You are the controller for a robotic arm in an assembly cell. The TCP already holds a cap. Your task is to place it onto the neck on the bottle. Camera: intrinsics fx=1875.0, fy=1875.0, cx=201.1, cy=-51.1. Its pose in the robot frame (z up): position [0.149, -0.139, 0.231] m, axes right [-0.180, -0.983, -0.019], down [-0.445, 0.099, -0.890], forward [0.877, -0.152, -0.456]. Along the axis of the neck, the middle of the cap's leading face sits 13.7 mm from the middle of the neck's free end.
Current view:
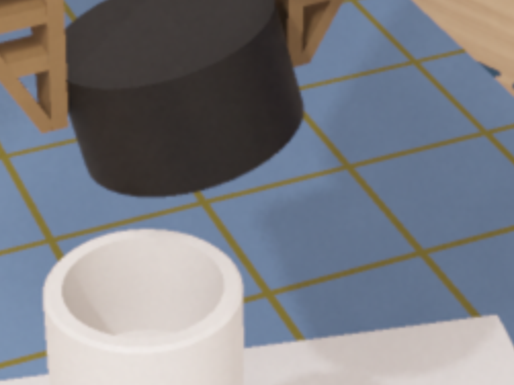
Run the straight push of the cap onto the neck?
Not yet. Tilt the cap's top 14 deg right and 3 deg toward the camera, pivoting on its leading end. Move the cap 7.0 mm left and 12.4 mm toward the camera. Then guide it straight on.
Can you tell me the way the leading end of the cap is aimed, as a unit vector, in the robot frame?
[-0.09, -0.23, -0.97]
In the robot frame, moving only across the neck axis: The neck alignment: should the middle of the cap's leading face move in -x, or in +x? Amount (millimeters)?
-x, 11.2 mm
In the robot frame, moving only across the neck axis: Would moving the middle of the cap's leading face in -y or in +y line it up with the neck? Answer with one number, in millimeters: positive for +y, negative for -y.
8.8
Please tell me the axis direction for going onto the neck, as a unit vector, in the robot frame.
[0.00, 0.00, -1.00]
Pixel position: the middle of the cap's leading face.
(194, 134)
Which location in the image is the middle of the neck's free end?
(142, 285)
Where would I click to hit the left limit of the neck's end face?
(47, 289)
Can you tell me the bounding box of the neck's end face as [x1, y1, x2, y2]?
[47, 229, 238, 347]
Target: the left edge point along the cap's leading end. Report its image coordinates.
(86, 161)
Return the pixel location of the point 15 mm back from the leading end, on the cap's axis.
(163, 30)
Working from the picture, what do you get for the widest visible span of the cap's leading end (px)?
226 px
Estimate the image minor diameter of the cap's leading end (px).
109 px
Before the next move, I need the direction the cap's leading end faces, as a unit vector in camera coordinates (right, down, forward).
[0.26, 0.88, 0.40]
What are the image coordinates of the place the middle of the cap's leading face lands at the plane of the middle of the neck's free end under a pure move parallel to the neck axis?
(197, 224)
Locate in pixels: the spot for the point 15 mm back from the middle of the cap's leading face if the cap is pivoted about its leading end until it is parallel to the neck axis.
(192, 29)
